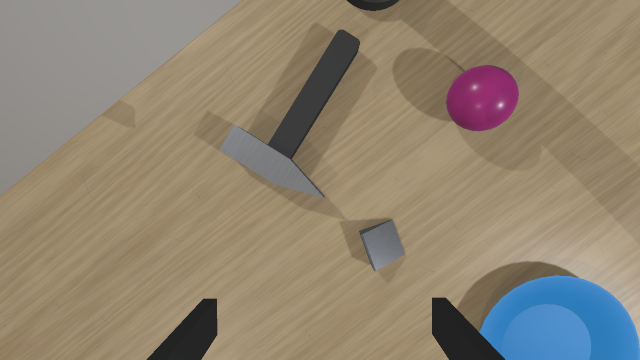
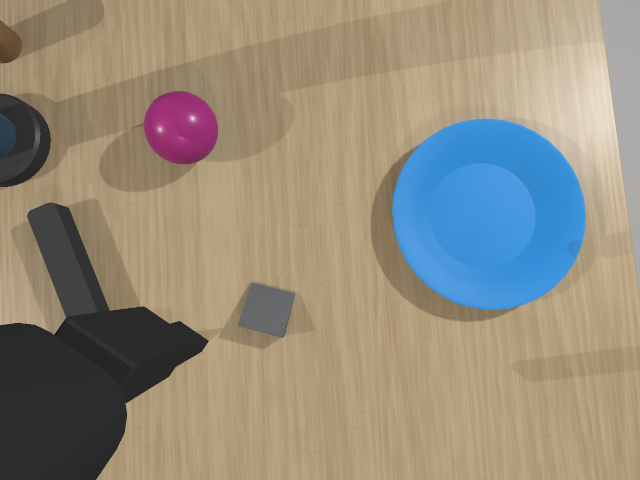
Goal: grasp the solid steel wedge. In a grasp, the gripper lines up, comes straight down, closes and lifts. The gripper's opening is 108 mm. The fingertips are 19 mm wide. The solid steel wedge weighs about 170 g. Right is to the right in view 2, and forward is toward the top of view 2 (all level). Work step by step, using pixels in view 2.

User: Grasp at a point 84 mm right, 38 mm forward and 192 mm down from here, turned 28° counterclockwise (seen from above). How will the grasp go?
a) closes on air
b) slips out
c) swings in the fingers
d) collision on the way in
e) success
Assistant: Open fingertips: (298, 380) and (309, 265)
Their height above the table: 10 mm
Way in: clear.
Between the pads: nothing. They close 5 mm to the side of it.
Answer: a
